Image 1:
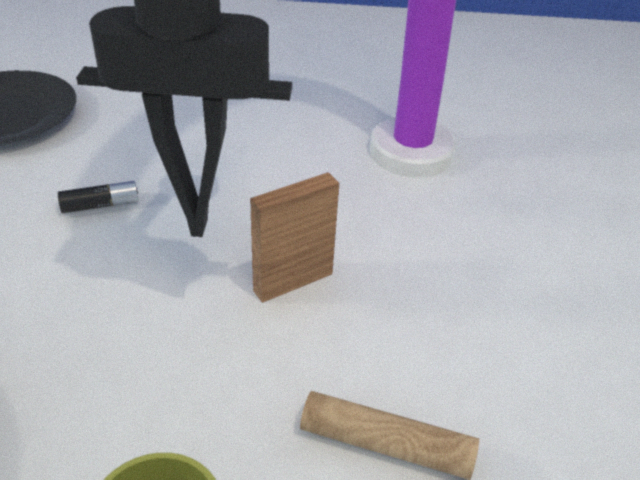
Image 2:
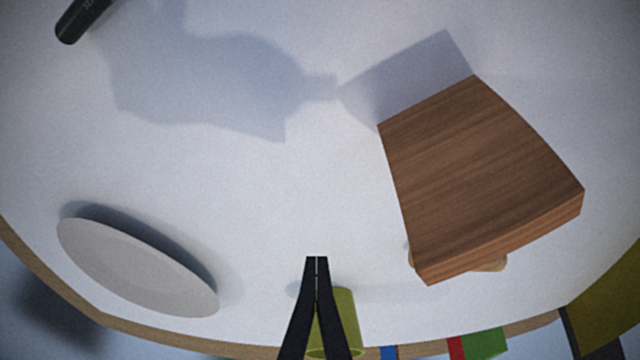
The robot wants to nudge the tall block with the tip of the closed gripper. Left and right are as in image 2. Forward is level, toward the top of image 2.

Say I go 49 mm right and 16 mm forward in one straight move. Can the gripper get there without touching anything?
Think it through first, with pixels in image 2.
Path of the gripper's tip: (316, 268) to (437, 244)
Height above the table: 84 mm to 84 mm
After 31 mm, a finger hits the tall block at (416, 274).
Answer: No.
